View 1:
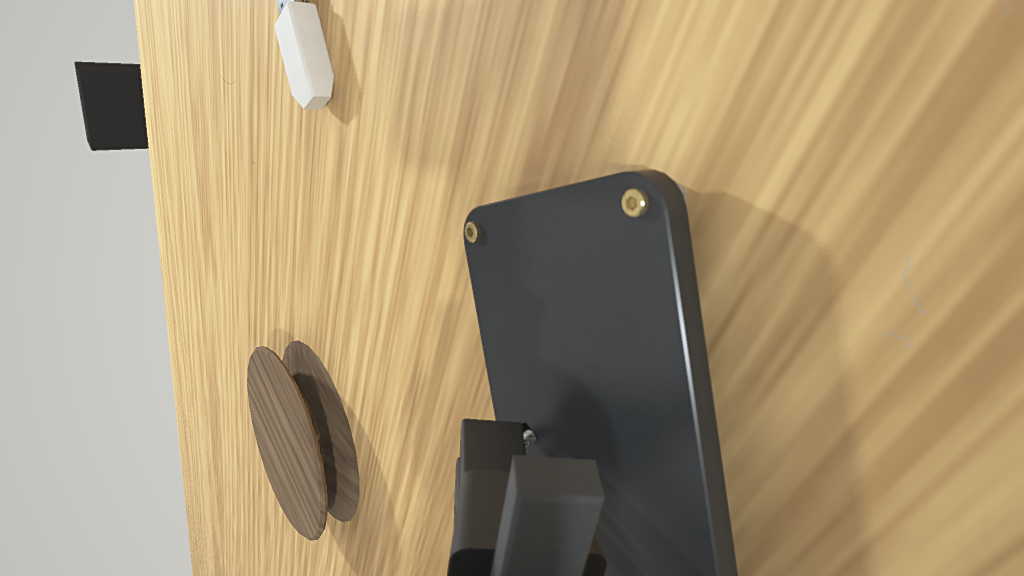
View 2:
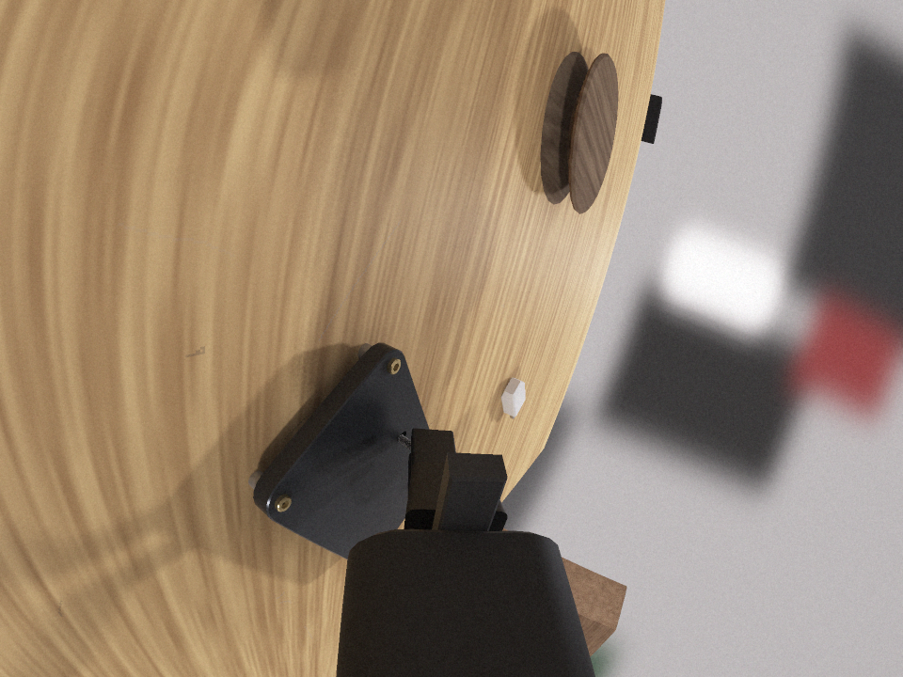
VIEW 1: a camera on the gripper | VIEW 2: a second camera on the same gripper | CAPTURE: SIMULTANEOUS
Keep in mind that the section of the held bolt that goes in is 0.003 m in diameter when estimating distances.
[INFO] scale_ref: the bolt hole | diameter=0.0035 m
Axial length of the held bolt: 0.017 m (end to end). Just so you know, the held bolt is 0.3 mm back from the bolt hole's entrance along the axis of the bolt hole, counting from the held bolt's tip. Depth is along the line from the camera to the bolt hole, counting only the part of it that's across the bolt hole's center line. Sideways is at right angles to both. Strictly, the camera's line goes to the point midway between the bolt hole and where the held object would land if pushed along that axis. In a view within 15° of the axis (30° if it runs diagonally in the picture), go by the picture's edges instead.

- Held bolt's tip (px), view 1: (530, 435)
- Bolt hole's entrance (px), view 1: (526, 429)
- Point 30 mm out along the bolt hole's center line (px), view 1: (411, 482)
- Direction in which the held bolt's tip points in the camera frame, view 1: [0.69, -0.28, 0.67]
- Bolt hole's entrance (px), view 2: (403, 435)
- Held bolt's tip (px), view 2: (400, 438)
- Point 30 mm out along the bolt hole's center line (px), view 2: (481, 478)
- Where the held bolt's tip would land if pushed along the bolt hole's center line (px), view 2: (399, 438)
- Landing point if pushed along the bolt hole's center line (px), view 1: (531, 435)

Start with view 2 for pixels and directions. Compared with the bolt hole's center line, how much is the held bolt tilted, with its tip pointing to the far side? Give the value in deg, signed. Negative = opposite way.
+6

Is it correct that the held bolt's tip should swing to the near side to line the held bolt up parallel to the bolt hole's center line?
Yes

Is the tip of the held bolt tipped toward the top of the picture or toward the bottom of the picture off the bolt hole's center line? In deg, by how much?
Up, 3 degrees

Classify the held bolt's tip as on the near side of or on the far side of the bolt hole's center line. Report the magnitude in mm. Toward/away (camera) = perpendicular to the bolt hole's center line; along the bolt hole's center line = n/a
Near side, 1.5 mm

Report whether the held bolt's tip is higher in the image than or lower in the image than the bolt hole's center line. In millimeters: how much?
Lower, 1.4 mm

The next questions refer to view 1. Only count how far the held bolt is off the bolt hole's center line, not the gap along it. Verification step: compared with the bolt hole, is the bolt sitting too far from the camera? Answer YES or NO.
NO

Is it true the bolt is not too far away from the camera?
Yes
